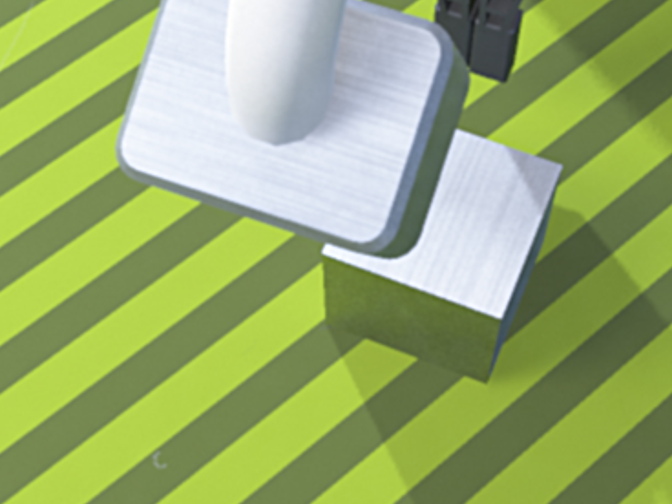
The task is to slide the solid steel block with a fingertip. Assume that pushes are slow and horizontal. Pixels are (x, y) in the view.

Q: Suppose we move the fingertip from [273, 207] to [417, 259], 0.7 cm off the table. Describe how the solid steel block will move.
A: It slides along with almost no turn.
